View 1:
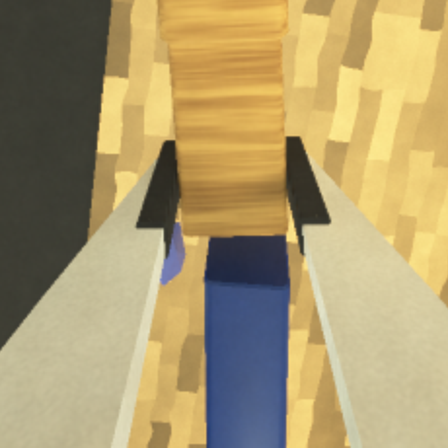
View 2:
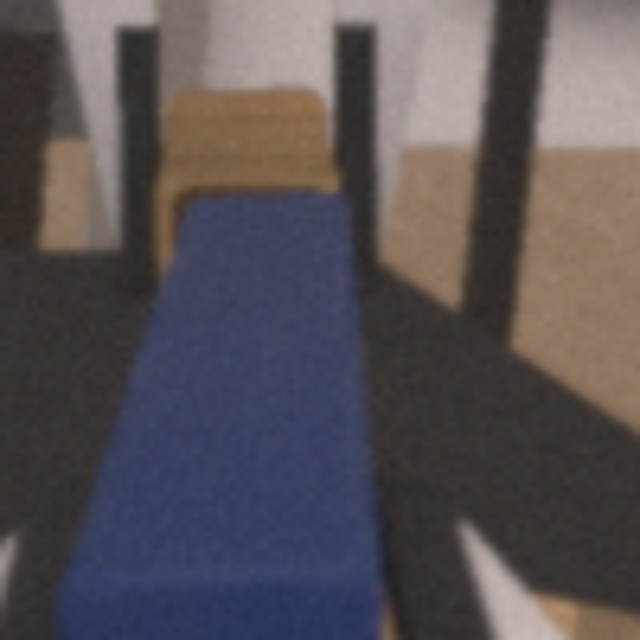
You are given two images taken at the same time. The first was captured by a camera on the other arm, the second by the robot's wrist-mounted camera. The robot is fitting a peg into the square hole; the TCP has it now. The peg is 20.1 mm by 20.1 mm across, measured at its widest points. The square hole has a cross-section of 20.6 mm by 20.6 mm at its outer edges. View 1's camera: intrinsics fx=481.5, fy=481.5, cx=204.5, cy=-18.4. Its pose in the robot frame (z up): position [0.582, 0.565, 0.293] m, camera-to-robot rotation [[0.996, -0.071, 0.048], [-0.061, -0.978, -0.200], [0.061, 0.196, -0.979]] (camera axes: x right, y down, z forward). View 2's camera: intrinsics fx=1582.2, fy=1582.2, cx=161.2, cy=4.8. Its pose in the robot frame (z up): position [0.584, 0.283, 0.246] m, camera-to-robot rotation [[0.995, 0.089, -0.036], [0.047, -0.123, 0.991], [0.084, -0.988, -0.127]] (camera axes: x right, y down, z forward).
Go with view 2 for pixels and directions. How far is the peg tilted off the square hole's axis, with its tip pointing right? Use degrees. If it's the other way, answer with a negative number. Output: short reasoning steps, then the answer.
Tip at (271, 273)
50 mm back along its center line: (256, 425)
If it were straight, that would be at (283, 422)
The difference has a component of 27.2 px left
At about 10.81 px/mm, that's 27.2 / 10.81 = 2.5 mm
Its back end leans asin(2.5 / 50) = 3° that way, so its tip points right
Final answer: 3

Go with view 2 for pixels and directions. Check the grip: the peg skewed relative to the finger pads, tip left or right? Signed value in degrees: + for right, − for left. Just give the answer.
3

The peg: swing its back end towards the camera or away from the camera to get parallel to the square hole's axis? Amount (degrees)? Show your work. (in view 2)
Tip at (271, 273)
50 mm back along its center line: (256, 425)
If it were straight, that would be at (283, 422)
The difference has a component of 1.7 px away from the camera
At about 10.43 px/mm, that's 1.7 / 10.43 = 0.2 mm
Its back end leans asin(0.2 / 50) = 0° that way
Final answer: 0°

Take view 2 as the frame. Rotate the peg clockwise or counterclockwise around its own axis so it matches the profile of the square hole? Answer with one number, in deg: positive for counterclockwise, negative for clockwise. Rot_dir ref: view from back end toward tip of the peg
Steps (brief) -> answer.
Across its tip, its midline runs from (195, 277) to (348, 269)
Matched to the square hole, that would run from (194, 272) to (348, 273)
So it's rolled about 4° counterclockwise
Final answer: -4

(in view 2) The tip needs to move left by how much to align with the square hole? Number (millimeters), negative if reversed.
2.7

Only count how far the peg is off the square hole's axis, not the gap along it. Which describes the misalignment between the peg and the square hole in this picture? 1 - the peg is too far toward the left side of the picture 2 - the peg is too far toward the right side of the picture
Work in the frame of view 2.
2

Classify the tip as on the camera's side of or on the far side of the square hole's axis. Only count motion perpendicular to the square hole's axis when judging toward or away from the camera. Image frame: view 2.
Camera's side

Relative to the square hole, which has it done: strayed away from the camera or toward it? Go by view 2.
toward
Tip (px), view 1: (247, 253)
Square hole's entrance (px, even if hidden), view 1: (234, 203)
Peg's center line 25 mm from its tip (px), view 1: (246, 337)
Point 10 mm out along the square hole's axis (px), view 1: (236, 238)
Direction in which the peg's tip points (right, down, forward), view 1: [-0.01, -0.98, -0.19]
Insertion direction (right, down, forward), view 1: [-0.06, -0.98, -0.18]
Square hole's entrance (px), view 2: (249, 263)
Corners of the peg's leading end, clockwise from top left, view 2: (189, 202), (342, 193), (353, 343), (201, 350)
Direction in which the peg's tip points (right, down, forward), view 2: [0.10, -0.11, 0.99]
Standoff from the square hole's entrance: 12.5 mm
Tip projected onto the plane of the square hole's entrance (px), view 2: (269, 246)
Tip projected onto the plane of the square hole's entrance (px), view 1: (245, 208)

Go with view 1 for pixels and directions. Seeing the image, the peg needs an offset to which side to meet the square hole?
The left

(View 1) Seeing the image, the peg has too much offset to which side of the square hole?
The right
